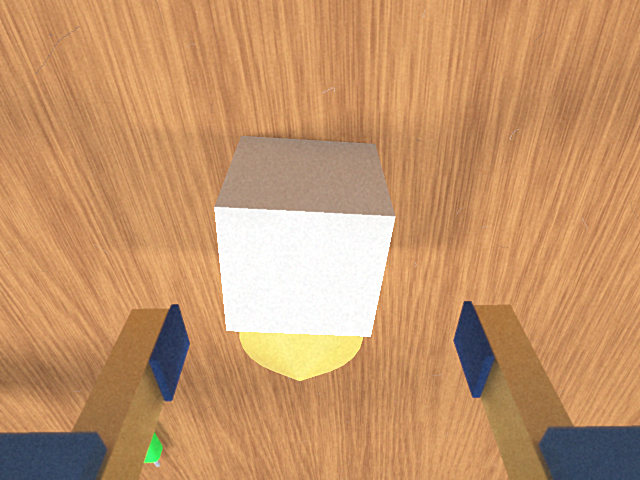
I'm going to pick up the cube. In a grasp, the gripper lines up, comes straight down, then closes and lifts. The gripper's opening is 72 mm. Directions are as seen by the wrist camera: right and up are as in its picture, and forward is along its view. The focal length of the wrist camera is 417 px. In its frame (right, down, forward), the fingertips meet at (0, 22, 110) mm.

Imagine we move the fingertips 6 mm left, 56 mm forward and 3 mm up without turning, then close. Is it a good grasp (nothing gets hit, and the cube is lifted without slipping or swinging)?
No

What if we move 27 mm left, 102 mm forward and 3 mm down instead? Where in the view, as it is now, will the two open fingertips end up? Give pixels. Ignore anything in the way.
(196, 289) and (338, 287)

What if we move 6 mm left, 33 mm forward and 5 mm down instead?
(198, 318) and (407, 316)

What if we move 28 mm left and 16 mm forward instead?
(108, 313) and (346, 310)

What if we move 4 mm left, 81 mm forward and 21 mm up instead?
(233, 243) and (390, 241)

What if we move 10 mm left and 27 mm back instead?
(93, 350) and (454, 346)

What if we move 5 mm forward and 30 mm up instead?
(190, 210) and (452, 207)
